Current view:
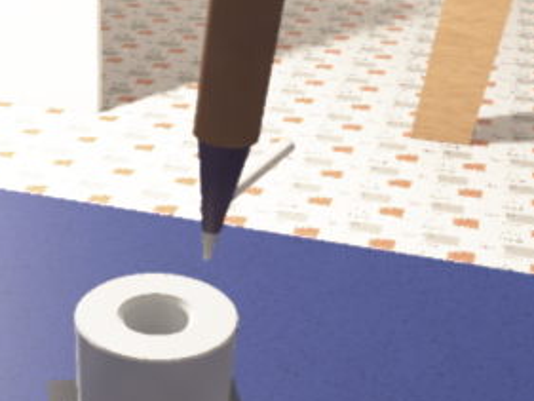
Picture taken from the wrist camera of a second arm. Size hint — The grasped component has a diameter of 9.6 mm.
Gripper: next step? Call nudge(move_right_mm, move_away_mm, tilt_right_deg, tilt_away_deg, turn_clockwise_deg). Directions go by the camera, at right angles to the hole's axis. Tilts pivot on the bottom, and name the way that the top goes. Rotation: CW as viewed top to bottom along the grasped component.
nudge(-7.3, -5.1, -3, -2, 0)

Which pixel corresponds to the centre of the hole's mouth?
[156, 313]

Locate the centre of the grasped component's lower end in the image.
[206, 258]

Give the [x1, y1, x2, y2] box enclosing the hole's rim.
[123, 296, 190, 332]

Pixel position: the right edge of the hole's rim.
[190, 315]

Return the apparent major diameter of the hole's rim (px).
67

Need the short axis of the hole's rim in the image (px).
36

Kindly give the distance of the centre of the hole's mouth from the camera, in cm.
13.4 cm

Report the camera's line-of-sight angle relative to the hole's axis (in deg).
59

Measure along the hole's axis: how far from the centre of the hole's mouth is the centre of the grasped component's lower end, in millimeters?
7.1 mm

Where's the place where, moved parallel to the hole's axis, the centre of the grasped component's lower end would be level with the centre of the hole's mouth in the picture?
[203, 299]
